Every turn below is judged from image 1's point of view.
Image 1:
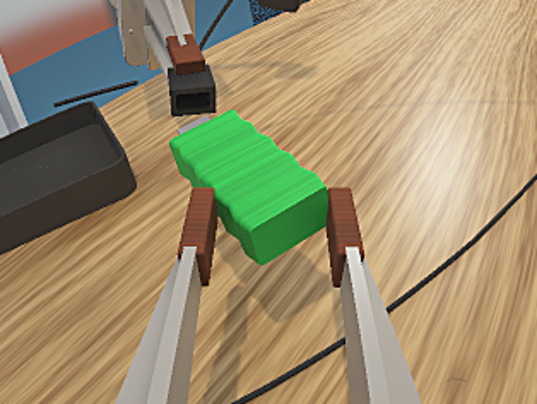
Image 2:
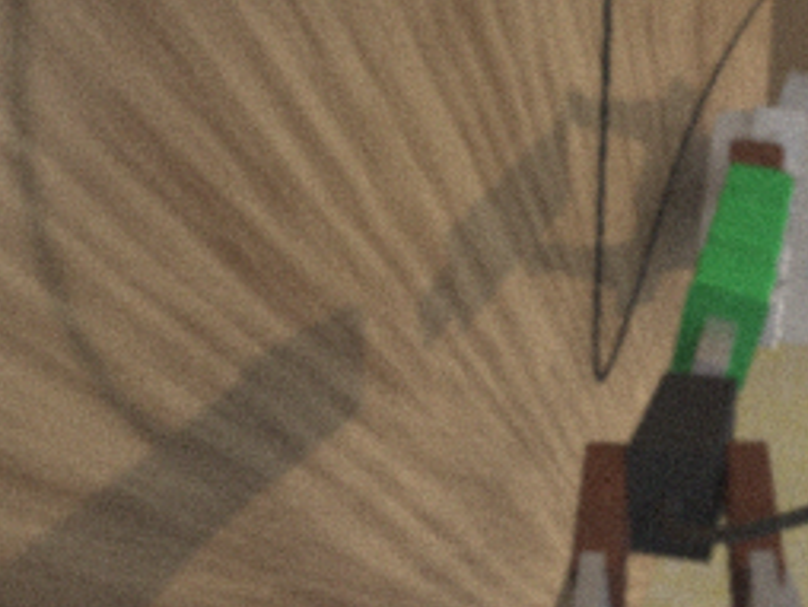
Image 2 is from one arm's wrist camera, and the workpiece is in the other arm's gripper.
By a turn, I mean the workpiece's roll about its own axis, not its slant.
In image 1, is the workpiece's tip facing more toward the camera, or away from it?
Away
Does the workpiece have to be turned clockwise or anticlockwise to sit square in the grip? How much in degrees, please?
Clockwise, 11°
